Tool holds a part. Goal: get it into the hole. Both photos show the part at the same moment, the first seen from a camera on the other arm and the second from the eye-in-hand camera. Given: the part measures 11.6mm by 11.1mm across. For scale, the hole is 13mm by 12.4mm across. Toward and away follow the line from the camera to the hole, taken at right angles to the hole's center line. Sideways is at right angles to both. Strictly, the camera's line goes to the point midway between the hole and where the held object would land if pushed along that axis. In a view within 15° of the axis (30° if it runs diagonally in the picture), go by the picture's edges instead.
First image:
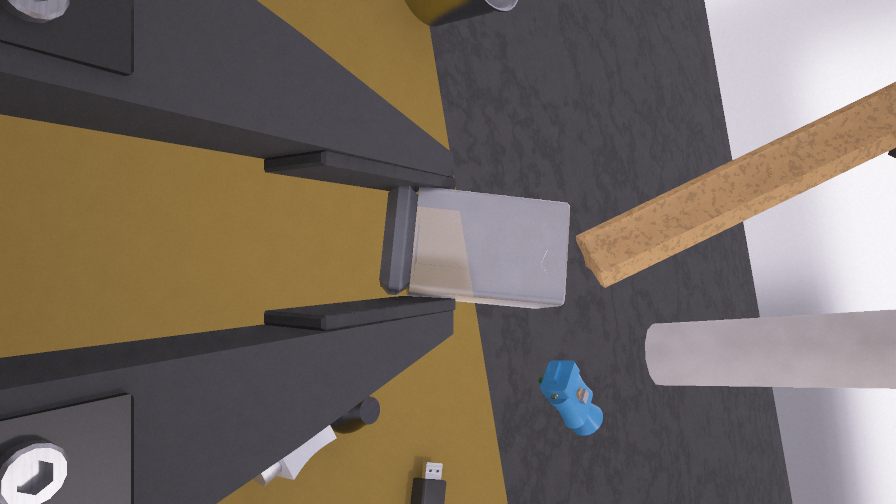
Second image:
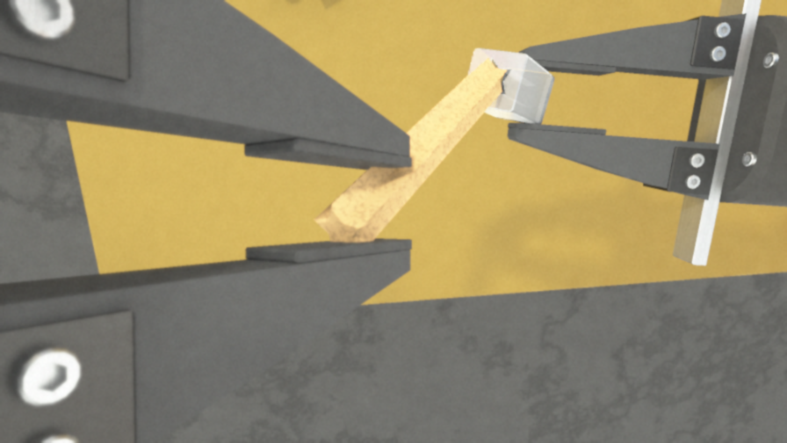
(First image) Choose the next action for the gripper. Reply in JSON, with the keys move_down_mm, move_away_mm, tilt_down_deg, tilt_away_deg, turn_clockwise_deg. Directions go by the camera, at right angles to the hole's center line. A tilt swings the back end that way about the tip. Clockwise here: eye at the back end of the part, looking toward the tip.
{"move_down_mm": 0.5, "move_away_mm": 2.0, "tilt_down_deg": 32, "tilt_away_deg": 5, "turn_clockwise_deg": -8}
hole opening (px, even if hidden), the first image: [552, 259]
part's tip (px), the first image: [589, 260]
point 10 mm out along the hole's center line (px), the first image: [601, 264]
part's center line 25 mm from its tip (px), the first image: [706, 203]
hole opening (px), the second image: [492, 79]
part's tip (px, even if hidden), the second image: [490, 76]
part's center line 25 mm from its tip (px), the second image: [461, 106]
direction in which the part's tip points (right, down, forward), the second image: [0.47, -0.55, 0.69]
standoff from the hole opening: 6.7 mm
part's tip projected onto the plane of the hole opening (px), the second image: [498, 80]
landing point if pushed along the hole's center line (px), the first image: [555, 257]
